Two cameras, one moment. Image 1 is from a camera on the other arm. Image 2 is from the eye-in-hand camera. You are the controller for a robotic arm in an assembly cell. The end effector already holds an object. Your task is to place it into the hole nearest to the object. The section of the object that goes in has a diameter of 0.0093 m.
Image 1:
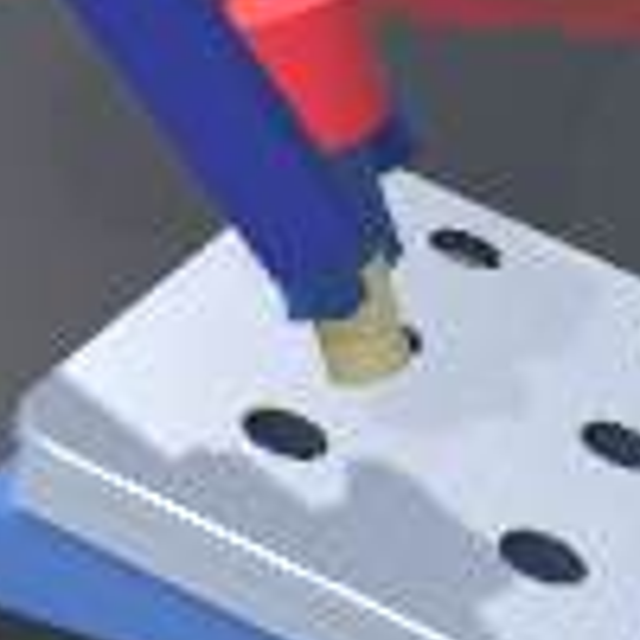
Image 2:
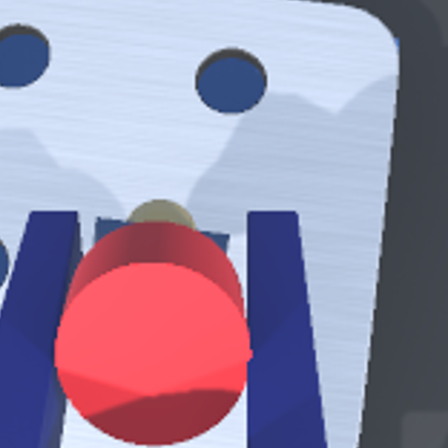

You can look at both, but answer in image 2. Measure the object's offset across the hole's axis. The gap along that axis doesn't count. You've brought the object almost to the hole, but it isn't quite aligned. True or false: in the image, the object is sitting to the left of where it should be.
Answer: True

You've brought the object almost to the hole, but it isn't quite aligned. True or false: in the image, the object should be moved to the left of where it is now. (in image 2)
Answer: False

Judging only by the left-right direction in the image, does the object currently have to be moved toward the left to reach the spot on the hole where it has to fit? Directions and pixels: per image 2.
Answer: No

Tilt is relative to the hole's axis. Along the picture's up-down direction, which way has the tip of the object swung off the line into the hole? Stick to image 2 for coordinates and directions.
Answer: Upward

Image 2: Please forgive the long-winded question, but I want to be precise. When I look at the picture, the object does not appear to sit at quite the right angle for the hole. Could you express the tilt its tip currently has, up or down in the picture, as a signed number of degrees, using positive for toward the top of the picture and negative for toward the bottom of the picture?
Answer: +32°

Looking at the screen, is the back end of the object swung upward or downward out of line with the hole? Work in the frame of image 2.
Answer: downward

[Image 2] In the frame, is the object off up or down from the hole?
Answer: up

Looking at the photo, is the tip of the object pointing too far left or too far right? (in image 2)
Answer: It's pointing too far left.

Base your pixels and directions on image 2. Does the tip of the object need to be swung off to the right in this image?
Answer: Yes.

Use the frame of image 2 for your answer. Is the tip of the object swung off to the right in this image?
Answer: No.
